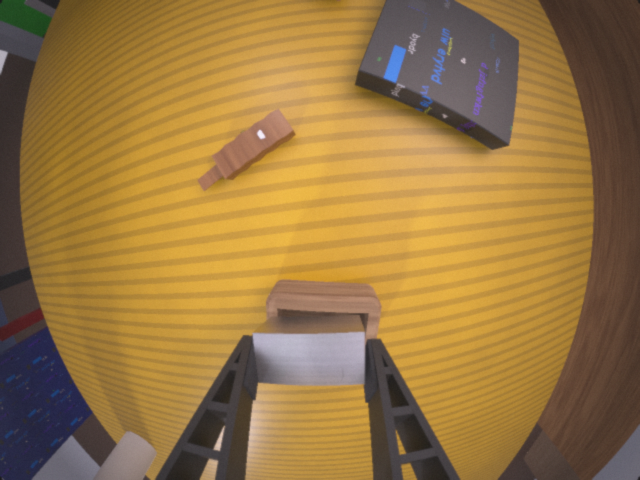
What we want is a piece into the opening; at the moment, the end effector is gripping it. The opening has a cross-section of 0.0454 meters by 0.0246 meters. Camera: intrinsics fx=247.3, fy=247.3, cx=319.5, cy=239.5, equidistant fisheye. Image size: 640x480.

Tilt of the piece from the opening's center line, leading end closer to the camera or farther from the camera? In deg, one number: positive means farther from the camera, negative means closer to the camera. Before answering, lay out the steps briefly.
If it were straight, the piece would be seen about 33° from end-on
It's seen about 20° from end-on
Its back end leans 33 - 20 = 13° closer to the camera, so its leading end points farther from the camera
Final answer: 13
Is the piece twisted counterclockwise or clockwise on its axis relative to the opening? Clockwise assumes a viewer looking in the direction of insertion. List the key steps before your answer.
Across its leading end, its midline runs from [272, 337] to [359, 336]
Matched to the opening, that would run from [272, 333] to [359, 341]
So it's rolled about 6° counterclockwise
Final answer: counterclockwise
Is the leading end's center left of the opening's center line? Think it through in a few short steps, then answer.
Leading end at [315, 338], opening at [321, 332]
Gap along the axis ≈ 3.8 mm
Pushed straight in, it lands at [315, 334]
Its miss has a component of 5.9 px left
Scale that way ≈ 1.96 px/mm
Offset = 5.9 / 1.96 = 3.0 mm
Final answer: yes
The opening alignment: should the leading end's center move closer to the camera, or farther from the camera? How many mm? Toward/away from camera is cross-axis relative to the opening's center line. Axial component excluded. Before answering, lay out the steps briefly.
Leading end at [315, 338], opening at [321, 332]
Gap along the axis ≈ 3.8 mm
Pushed straight in, it lands at [315, 334]
Its miss has a component of 2.0 px farther from the camera
Scale that way ≈ 1.64 px/mm
Offset = 2.0 / 1.64 = 1.2 mm
Final answer: 1.2 mm closer
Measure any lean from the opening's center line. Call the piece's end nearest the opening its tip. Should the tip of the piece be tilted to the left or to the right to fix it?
The tip should be tilted to the left.
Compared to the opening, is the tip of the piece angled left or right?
Right.
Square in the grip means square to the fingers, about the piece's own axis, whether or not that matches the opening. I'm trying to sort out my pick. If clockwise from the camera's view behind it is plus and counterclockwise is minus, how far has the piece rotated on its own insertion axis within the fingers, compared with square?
-4°
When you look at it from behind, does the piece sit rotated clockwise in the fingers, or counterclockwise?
counterclockwise
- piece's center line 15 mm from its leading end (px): [312, 349]
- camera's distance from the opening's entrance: 12.9 cm
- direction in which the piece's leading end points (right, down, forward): [0.08, 0.06, 1.00]
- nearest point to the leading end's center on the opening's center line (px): [321, 336]
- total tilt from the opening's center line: 13°
